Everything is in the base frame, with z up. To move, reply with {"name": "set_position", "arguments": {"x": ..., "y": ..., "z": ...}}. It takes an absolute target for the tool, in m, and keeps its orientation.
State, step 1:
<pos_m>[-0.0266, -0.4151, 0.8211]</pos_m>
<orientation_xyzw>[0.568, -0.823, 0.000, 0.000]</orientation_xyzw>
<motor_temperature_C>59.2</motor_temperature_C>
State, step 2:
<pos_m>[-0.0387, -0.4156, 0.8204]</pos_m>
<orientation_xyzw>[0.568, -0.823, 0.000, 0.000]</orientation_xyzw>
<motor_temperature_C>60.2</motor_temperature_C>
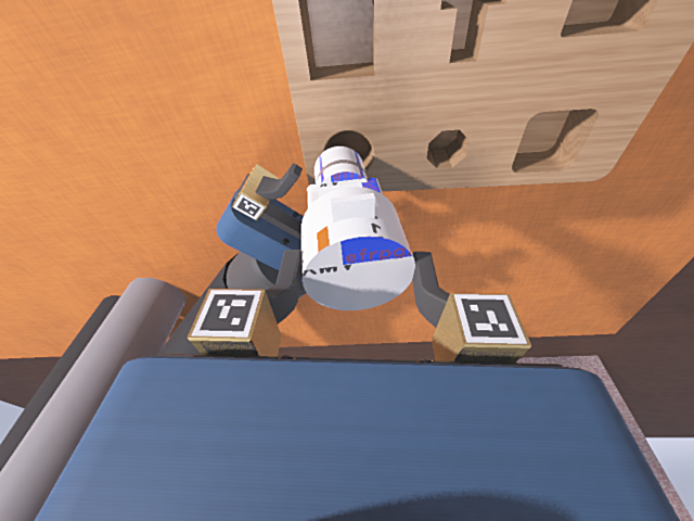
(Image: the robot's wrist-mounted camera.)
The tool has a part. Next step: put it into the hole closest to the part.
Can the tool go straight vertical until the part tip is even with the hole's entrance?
{"name": "set_position", "arguments": {"x": -0.0387, "y": -0.4156, "z": 0.8139}}
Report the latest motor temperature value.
60.2 C
